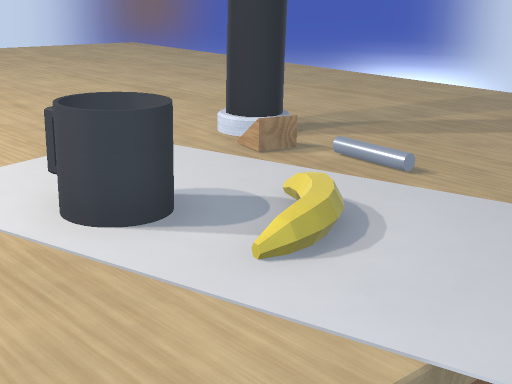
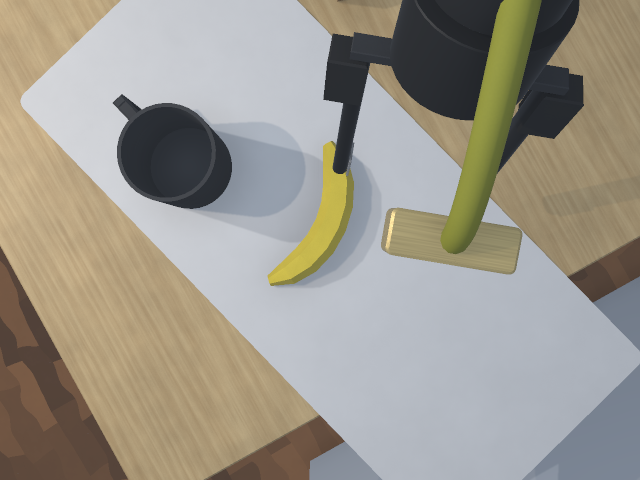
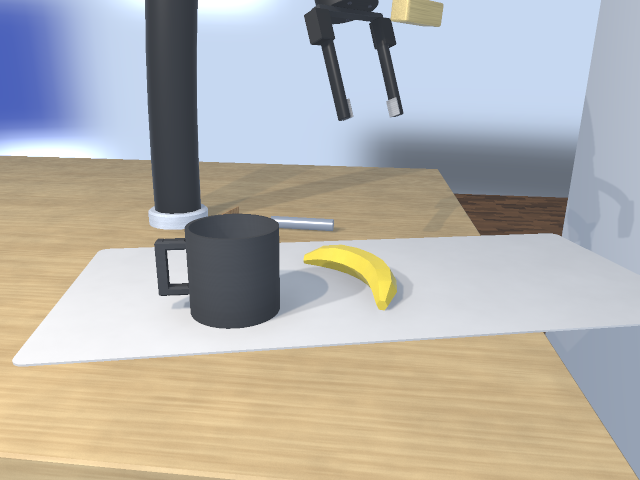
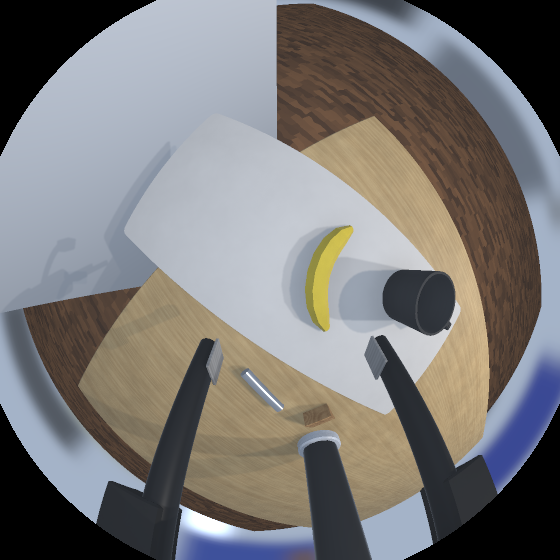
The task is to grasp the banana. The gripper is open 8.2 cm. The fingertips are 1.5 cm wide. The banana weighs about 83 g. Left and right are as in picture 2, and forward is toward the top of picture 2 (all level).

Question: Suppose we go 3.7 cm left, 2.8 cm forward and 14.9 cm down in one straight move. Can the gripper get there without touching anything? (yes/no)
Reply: yes
